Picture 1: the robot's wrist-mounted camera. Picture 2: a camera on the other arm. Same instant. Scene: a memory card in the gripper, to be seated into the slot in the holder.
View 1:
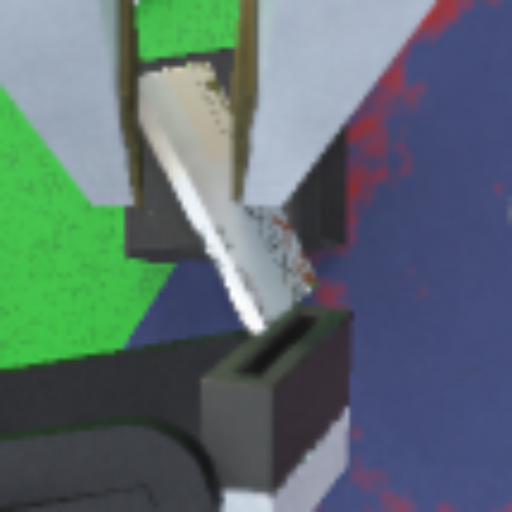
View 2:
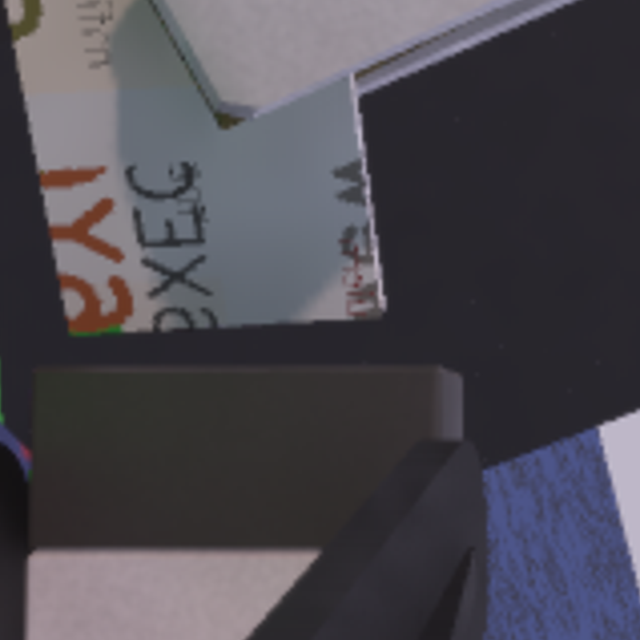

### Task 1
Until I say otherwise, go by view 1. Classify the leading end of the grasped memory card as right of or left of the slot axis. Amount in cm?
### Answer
right, 0.1 cm

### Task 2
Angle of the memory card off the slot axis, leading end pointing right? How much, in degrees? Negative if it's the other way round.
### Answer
28

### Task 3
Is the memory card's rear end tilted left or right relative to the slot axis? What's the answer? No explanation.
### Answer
left

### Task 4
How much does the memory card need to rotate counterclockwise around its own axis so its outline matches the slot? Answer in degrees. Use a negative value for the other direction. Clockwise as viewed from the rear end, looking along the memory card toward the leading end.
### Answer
-4

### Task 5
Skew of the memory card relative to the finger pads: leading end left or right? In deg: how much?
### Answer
right, 29°

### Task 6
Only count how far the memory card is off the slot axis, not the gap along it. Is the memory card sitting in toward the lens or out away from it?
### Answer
out

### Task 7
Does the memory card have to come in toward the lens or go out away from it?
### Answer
in

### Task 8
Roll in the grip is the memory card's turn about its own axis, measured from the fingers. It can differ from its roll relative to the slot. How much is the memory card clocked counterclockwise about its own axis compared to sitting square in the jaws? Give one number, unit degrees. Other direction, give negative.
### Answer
-24

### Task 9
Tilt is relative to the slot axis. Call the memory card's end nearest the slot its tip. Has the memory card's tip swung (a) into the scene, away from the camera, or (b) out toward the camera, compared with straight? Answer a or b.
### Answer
b
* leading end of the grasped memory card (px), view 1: (287, 308)
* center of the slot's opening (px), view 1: (281, 341)
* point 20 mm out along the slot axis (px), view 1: (284, 180)
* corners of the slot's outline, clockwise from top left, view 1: (235, 372), (303, 311), (323, 314), (257, 375)
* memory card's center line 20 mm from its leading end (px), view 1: (213, 163)
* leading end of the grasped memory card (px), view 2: (228, 322)
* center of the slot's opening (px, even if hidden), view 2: (251, 370)
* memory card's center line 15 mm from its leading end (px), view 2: (199, 142)
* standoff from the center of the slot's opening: 0.4 cm
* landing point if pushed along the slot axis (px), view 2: (228, 370)
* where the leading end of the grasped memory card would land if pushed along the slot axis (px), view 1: (287, 337)

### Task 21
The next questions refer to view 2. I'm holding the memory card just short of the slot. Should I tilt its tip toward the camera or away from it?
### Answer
Toward the camera.
